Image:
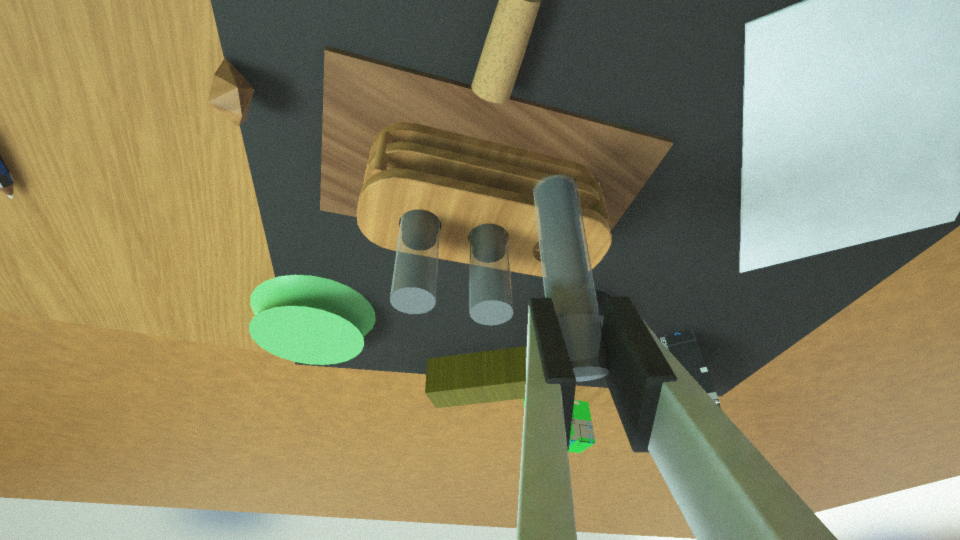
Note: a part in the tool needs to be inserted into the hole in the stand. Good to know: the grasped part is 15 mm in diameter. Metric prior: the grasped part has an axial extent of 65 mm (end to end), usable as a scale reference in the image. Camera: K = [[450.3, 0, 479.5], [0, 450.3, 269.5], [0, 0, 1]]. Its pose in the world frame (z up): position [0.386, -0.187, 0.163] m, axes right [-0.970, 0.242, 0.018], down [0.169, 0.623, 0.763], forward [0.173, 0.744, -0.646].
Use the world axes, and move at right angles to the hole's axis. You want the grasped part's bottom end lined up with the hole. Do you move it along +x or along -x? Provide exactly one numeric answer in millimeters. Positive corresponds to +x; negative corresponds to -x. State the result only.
5

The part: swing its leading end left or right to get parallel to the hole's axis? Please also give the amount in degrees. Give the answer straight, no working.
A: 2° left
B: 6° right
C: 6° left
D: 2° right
A

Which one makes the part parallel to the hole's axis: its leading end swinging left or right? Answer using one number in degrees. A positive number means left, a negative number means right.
2

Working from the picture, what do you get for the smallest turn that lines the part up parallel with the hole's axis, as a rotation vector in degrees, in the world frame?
[12, -2, 0]

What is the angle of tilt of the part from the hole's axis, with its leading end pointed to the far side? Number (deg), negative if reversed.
-11

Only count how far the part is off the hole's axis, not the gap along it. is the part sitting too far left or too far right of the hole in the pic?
too far right

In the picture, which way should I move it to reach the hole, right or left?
left

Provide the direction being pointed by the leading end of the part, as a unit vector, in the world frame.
[-0.04, -0.20, -0.98]

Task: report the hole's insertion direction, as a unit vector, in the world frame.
[0.00, 0.00, -1.00]

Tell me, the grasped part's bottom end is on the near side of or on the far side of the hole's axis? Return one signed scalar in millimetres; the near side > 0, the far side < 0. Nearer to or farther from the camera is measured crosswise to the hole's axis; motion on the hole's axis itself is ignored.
35

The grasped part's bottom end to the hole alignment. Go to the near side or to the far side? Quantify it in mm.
far side, 35 mm
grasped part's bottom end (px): (554, 187)
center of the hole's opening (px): (551, 250)
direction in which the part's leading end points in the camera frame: [-0.03, -0.88, 0.48]
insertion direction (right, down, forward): [-0.02, -0.76, 0.65]
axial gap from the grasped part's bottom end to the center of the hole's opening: 3 mm
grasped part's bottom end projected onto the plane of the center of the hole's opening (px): (553, 181)
